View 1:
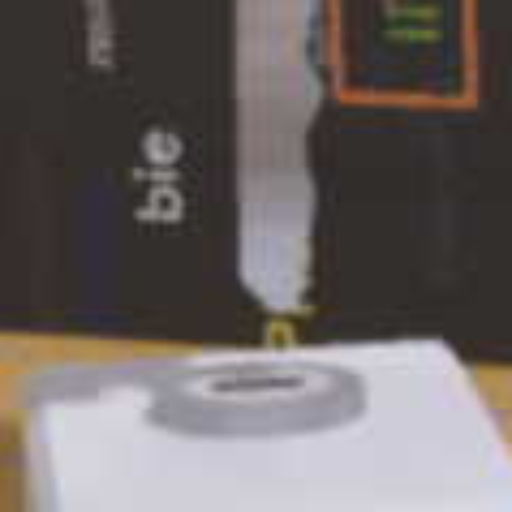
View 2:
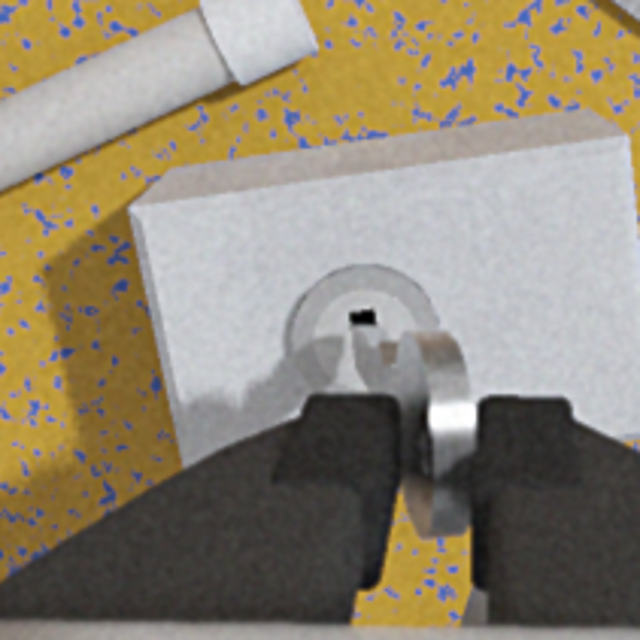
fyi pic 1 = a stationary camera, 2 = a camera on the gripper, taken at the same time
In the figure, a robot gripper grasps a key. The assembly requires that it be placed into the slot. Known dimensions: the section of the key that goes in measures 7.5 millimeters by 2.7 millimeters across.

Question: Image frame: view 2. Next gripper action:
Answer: Tilt the key's back end 10° left, pivoting on its tip. Turn it 8° counterclockwise, as seen from its back end. Move the key 2.7 mm down in the image. Then slide it straight in.
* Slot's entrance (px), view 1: [258, 384]
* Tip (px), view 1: [284, 304]
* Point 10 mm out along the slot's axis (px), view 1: [253, 275]
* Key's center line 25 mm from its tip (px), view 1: [279, 39]
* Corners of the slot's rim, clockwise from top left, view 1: [210, 383], [302, 377], [305, 386], [213, 391]
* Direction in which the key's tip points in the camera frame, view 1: [0.01, 0.96, 0.27]
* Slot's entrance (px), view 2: [366, 340]
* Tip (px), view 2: [362, 334]
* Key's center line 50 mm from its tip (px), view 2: [448, 455]
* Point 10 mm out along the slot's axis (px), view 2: [365, 361]
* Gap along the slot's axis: 7.2 mm
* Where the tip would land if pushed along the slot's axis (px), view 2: [363, 320]
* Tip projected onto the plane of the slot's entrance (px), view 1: [288, 383]
